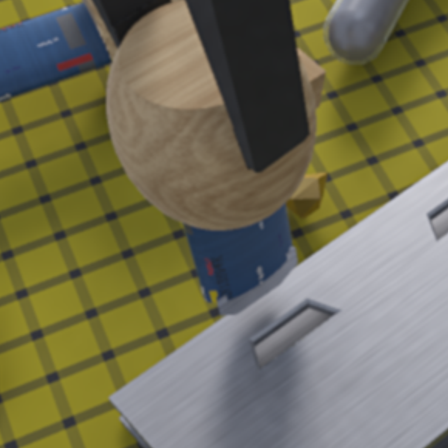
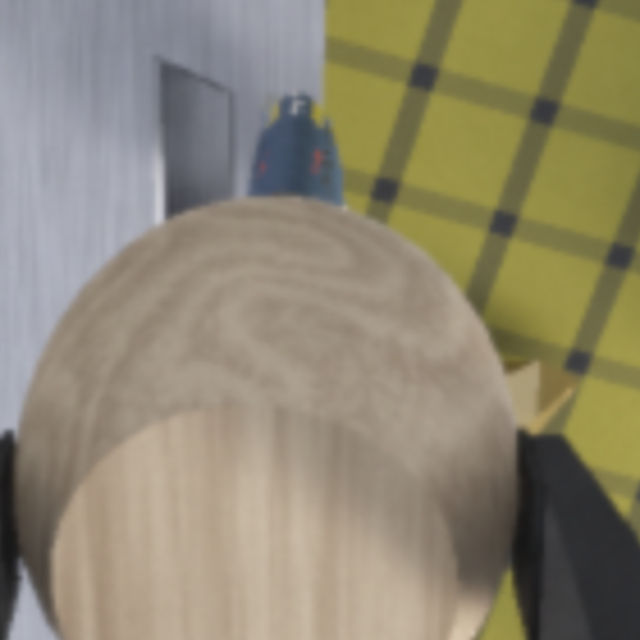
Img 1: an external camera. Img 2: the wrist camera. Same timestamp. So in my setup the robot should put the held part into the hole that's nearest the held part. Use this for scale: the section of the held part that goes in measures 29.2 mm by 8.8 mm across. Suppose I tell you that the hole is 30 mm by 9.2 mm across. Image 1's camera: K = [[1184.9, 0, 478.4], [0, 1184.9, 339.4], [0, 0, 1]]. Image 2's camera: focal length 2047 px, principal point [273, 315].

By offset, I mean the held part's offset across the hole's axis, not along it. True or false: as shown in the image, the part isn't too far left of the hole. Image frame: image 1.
False
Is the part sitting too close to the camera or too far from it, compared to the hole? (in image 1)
Too far
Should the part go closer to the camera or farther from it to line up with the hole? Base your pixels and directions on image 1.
Closer
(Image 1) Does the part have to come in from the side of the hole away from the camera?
Yes
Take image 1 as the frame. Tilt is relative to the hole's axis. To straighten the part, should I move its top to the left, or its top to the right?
Top to the left
